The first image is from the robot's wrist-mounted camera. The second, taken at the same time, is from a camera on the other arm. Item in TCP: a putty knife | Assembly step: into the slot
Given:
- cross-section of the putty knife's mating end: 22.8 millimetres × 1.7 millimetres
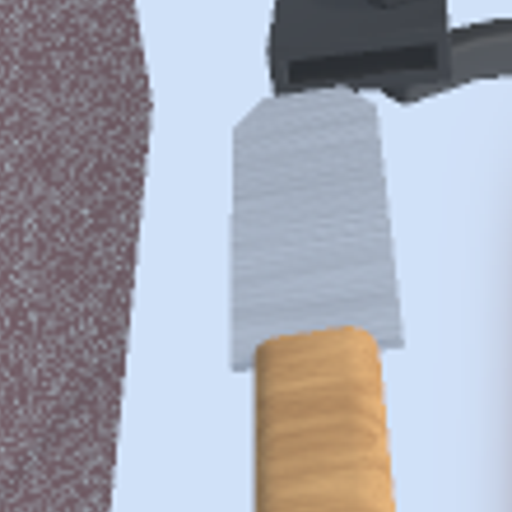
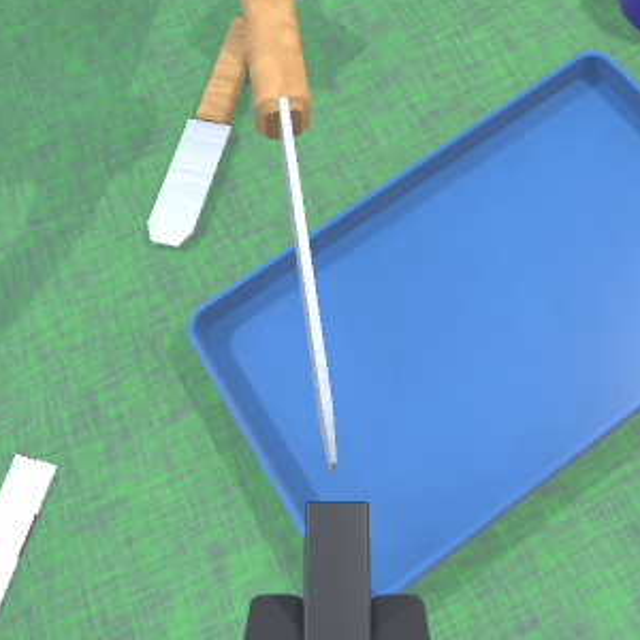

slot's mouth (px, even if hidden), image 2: [337, 514]
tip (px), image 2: [333, 468]
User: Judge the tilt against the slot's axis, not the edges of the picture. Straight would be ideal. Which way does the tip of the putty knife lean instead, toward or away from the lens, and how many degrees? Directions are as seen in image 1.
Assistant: Toward the lens, 8°
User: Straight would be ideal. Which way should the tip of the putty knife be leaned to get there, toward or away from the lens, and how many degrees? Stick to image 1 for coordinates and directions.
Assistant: Away from the lens, 8°
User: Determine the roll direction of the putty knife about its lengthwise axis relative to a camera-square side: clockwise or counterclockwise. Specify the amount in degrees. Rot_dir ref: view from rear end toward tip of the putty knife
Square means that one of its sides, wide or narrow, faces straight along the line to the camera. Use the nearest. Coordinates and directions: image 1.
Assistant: 8 deg counterclockwise
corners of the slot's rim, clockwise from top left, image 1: [283, 62], [434, 44], [436, 67], [287, 85]
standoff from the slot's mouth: 8 mm
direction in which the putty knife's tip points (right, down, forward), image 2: [0.15, 0.87, -0.47]
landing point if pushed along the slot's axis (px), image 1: [306, 75]
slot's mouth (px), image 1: [360, 65]
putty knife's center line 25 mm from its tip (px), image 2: [312, 321]
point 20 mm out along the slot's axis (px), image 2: [337, 383]
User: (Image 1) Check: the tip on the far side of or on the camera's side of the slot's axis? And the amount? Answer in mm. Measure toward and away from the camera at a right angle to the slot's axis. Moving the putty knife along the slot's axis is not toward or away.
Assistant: 3 mm to the far side
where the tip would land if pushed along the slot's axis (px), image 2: [333, 522]
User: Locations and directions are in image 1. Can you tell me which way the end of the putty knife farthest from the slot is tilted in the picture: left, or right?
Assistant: Right
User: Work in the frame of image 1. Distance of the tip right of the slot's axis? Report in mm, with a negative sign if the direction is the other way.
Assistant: -9
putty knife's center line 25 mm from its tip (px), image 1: [308, 181]
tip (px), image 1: [303, 94]
